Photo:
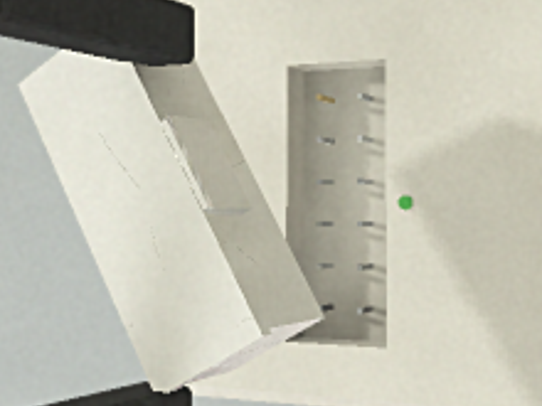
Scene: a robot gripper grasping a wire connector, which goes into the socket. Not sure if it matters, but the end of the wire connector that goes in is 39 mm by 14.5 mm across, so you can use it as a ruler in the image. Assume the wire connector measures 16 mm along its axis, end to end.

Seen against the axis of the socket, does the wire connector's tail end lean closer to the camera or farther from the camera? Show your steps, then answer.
Leading end at (208, 202)
10 mm back along its center line: (163, 201)
If it were straight, that would be at (167, 201)
The difference has a component of 4.6 px farther from the camera
At about 7.51 px/mm, that's 4.6 / 7.51 = 0.6 mm
Its tail end leans asin(0.6 / 10) = 3° that way, so its leading end points closer to the camera
Answer: farther
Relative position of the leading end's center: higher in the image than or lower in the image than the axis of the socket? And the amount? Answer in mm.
0.6 mm lower
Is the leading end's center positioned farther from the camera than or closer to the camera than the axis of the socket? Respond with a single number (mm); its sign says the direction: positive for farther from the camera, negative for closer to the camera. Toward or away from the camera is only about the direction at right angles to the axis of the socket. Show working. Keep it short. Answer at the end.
Leading end at (208, 202), socket at (335, 202)
Gap along the axis ≈ 22.0 mm
Pushed straight in, it lands at (280, 204)
Its miss has a component of 54.5 px farther from the camera
Scale that way ≈ 6.58 px/mm
Offset = 54.5 / 6.58 = 8.3 mm
Answer: 8.3
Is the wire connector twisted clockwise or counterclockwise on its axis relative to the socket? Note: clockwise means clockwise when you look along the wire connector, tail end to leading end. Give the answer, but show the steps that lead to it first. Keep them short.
Across its leading end, its midline runs from (145, 71) to (277, 345)
Matched to the socket, that would run from (209, 46) to (207, 361)
So it's rolled about 30° counterclockwise
Answer: counterclockwise
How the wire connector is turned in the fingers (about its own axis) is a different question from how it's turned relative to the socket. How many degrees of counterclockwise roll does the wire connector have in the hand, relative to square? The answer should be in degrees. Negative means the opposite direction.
30
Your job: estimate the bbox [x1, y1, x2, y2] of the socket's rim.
[285, 59, 386, 348]
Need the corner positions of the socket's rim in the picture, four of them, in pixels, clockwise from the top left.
(287, 65), (386, 59), (386, 348), (285, 341)
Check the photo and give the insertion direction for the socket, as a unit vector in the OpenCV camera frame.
[0.44, 0.05, 0.90]
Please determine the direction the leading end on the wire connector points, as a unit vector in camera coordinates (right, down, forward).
[0.49, 0.05, 0.87]
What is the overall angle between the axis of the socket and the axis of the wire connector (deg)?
4
